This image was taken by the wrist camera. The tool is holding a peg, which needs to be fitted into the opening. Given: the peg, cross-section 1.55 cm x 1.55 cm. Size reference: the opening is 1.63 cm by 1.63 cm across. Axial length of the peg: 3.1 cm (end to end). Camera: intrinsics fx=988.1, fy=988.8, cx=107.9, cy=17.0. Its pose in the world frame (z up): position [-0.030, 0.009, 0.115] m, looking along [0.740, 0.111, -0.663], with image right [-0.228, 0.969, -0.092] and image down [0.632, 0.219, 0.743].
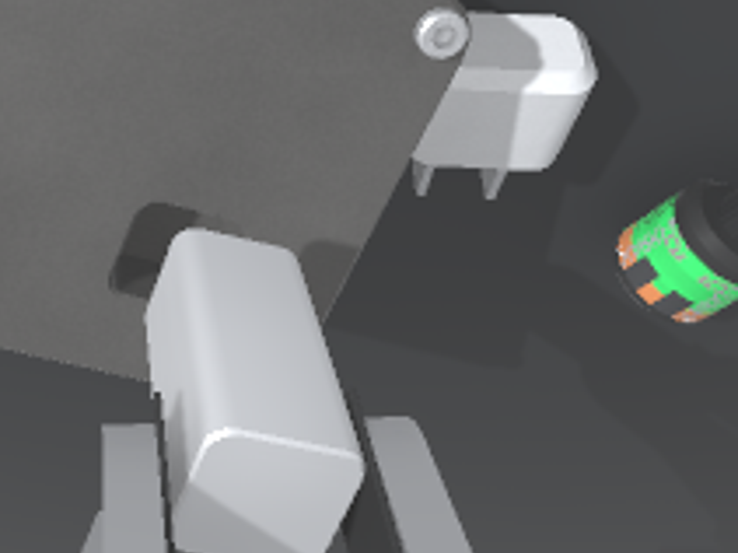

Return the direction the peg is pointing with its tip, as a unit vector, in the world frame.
[0.44, -0.01, -0.90]
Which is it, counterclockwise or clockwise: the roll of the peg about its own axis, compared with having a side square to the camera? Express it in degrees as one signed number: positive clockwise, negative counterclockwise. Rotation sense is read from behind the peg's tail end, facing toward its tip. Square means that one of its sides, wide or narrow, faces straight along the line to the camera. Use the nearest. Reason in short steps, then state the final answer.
Across its tip, its midline runs from (158, 275) to (281, 302)
Square to the camera, that would run from (156, 301) to (284, 276)
So it's rolled about 28° clockwise
Answer: 28
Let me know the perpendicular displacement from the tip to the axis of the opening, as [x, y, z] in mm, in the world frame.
[10.1, 0.7, 4.9]
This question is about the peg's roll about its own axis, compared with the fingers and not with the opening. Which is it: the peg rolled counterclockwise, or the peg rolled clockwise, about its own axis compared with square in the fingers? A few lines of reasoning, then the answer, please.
Across its tip, its midline runs from (158, 275) to (281, 302)
Square in the fingers, that would run from (155, 291) to (285, 287)
So it's rolled about 17° clockwise
Answer: Clockwise
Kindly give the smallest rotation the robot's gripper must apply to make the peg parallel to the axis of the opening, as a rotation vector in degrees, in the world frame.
[-2, 0, -1]
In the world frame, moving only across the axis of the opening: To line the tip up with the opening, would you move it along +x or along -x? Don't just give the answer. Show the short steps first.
Move right ≈ -4.4 mm, along [-0.38, 0.89, -0.23]
Move farther from the camera ≈ 10.4 mm, along [0.81, 0.45, 0.38]
x: -4.4 × -0.38 + 10.4 × 0.81 = 10.1 mm
Answer: +x
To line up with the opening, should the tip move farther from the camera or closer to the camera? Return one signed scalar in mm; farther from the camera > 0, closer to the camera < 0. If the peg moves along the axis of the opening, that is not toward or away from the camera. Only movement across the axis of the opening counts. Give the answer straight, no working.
10.4
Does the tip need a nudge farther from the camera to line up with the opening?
Yes
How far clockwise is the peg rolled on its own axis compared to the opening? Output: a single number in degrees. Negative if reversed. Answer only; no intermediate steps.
-3
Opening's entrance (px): (179, 260)
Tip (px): (220, 289)
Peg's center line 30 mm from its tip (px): (263, 499)
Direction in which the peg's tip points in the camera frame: [-0.03, -0.39, 0.92]
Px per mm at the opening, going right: 7.0
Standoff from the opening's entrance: 20.2 mm
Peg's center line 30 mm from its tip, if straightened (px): (274, 501)
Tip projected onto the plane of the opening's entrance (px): (196, 194)
